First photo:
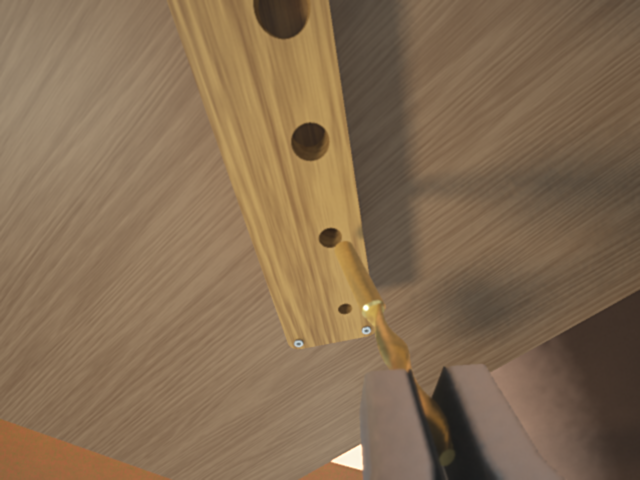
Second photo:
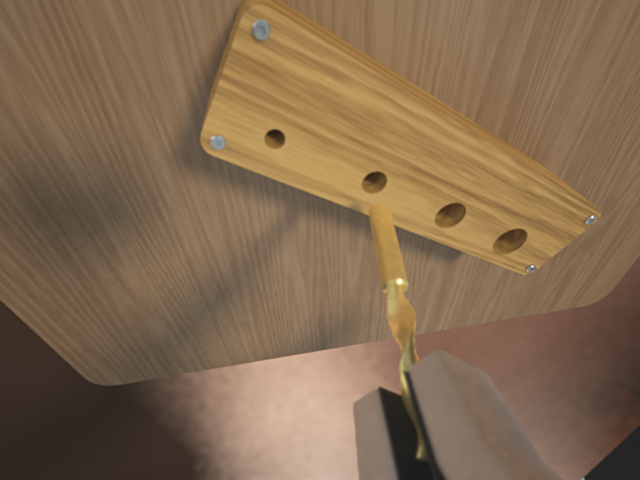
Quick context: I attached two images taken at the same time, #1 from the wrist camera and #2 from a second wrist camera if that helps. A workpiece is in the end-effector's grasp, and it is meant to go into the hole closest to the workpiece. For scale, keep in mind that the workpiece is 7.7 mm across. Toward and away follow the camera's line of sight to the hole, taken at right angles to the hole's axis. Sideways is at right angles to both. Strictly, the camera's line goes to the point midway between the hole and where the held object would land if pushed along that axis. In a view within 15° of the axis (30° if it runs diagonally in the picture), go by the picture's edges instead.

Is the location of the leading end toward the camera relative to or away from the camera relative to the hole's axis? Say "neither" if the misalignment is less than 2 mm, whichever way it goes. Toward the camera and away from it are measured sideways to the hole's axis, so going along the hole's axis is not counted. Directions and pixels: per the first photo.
neither
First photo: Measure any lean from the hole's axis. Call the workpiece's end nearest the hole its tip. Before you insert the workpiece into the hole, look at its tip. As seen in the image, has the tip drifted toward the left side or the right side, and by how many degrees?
The left side, 8 degrees
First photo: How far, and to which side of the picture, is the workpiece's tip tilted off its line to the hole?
8° to the left
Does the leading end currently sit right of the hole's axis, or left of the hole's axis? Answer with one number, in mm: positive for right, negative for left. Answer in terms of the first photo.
4.2
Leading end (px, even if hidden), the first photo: [343, 248]
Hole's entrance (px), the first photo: [330, 238]
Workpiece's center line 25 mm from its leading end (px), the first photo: [364, 291]
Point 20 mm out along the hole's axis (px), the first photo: [335, 265]
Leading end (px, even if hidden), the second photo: [378, 210]
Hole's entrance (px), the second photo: [374, 182]
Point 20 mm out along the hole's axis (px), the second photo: [390, 214]
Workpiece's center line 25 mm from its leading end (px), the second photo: [390, 264]
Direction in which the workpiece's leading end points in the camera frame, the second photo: [-0.02, -0.73, 0.69]
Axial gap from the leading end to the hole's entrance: 11.3 mm
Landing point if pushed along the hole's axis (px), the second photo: [370, 192]
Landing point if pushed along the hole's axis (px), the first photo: [339, 233]
